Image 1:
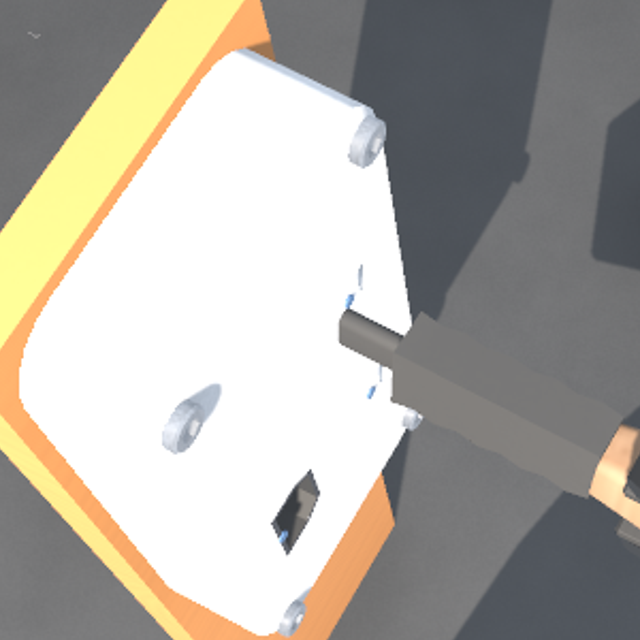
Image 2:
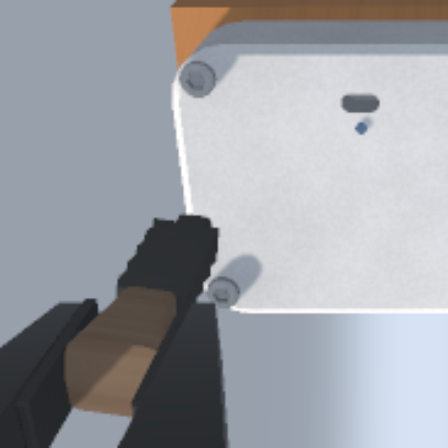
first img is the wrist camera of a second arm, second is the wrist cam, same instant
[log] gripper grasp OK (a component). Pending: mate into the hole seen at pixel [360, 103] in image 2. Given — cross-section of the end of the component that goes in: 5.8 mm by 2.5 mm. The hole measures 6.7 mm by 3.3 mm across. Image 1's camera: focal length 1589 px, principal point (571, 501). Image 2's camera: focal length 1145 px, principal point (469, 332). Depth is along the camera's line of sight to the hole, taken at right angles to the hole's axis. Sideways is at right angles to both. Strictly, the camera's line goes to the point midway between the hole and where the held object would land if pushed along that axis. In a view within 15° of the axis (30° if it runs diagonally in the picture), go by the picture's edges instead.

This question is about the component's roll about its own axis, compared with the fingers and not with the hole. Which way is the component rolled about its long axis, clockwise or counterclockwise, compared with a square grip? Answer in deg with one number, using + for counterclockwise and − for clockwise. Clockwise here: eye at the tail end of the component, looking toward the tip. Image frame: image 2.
-10
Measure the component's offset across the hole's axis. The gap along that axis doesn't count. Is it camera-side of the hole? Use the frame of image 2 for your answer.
No.
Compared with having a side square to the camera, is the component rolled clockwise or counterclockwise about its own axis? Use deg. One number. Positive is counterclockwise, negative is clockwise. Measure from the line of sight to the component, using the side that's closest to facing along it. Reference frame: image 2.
21
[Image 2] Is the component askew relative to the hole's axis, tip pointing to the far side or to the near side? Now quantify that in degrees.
1 deg to the far side
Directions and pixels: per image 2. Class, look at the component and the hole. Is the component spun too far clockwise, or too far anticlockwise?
clockwise
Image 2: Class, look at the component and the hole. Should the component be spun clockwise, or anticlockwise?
anticlockwise
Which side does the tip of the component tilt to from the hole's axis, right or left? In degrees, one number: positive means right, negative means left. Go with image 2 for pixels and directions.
-1
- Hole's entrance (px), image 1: (364, 273)
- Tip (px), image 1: (343, 325)
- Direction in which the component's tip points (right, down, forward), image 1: [-0.89, -0.45, 0.10]
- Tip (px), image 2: (195, 221)
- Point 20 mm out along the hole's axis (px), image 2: (348, 141)
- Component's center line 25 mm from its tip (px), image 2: (162, 284)
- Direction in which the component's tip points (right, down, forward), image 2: [-0.01, -0.47, 0.88]
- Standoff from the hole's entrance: 1.05 cm
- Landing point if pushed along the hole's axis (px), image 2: (207, 198)
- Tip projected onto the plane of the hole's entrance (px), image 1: (262, 285)
